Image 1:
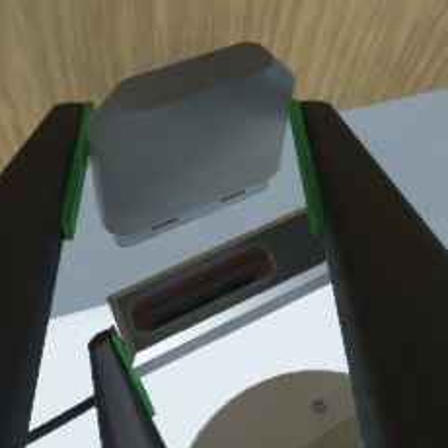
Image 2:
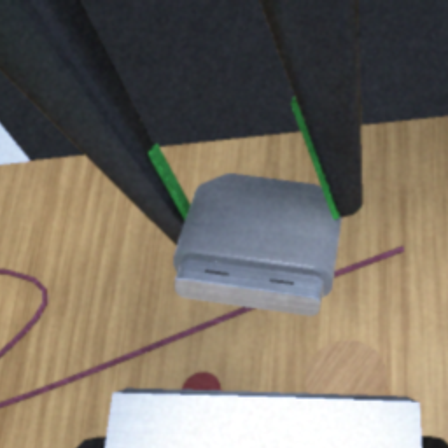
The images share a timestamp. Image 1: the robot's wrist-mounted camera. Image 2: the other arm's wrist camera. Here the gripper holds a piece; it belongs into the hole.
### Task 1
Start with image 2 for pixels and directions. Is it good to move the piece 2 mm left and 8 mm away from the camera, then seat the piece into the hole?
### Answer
Not yet. That move goes the wrong way. Tilt the piece's back end 8° left and 10° towards the camera, pivoting on its leading end. Move the piece 2 mm left and 8 mm towards the camera. Then slide it straight in.
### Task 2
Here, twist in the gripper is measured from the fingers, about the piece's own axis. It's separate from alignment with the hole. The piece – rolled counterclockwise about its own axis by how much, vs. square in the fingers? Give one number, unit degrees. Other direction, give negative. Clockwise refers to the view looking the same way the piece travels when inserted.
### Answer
26
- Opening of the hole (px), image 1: [202, 288]
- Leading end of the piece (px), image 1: [191, 206]
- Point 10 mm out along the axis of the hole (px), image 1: [203, 274]
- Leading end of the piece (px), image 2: [246, 297]
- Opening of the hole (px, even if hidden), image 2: [230, 403]
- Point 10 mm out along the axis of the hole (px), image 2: [233, 357]
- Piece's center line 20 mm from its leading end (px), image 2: [261, 235]
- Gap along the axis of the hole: 29 mm
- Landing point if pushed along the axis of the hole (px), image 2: [239, 417]
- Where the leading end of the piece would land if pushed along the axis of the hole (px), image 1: [192, 254]
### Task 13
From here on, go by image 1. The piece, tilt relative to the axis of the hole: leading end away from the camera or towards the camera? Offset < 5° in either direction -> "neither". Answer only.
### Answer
Towards
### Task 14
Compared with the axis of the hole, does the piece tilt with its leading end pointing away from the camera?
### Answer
No
